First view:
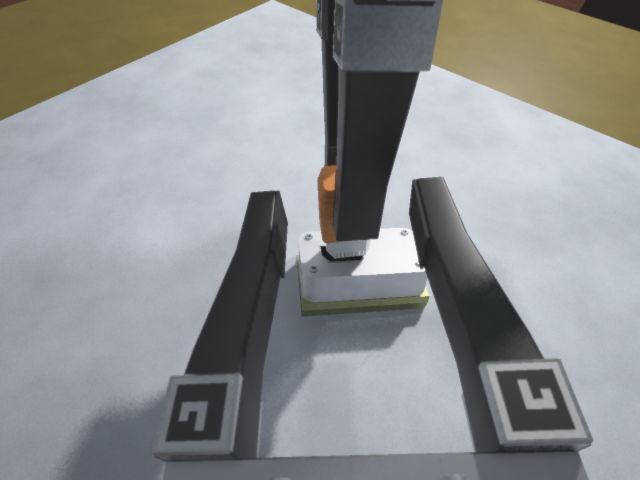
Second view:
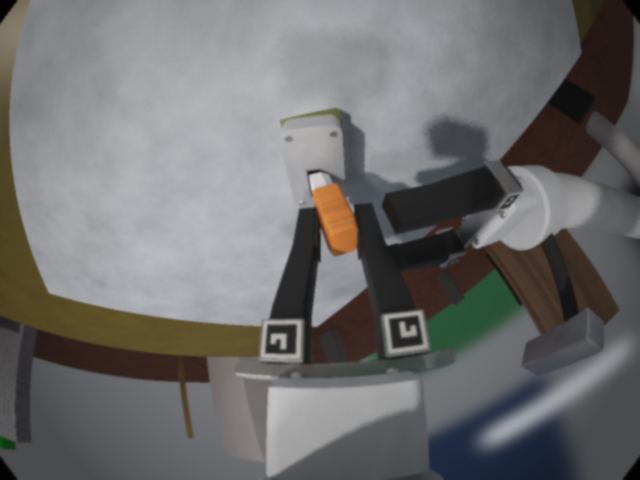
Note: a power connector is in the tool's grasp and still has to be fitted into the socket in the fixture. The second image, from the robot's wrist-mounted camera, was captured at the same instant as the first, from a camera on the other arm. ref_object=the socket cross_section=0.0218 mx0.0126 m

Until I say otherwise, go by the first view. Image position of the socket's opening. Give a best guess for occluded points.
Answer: (343,252)
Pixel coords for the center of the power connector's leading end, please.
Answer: (347,247)
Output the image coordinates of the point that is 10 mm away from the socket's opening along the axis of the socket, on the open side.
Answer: (344,236)
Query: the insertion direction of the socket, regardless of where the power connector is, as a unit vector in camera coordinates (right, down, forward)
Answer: [-0.03, 0.80, 0.59]
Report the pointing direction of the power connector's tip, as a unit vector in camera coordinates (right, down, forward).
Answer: [0.03, 0.62, 0.79]
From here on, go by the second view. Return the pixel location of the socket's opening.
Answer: (319,183)
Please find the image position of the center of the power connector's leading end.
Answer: (320,184)
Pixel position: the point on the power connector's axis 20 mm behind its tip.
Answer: (329,206)
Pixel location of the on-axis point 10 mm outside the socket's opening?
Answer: (319,193)
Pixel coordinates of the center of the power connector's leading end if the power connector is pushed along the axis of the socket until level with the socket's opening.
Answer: (320,181)
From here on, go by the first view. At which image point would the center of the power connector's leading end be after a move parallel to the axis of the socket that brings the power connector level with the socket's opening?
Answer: (347,253)
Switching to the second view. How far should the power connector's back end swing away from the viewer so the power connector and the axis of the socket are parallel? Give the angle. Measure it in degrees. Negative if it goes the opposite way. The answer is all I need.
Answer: -3.6
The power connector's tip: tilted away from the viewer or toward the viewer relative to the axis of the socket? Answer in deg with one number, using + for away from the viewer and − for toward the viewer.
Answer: -3.6
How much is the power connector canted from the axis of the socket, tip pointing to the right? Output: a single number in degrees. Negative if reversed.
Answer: -15.4
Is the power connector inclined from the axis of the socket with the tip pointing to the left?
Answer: yes
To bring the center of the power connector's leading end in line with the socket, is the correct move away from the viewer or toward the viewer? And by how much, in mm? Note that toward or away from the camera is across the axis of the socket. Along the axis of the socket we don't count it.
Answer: away, 2.0 mm
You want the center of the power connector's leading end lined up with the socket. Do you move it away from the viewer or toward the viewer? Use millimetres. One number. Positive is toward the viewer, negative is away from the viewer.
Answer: -2.0
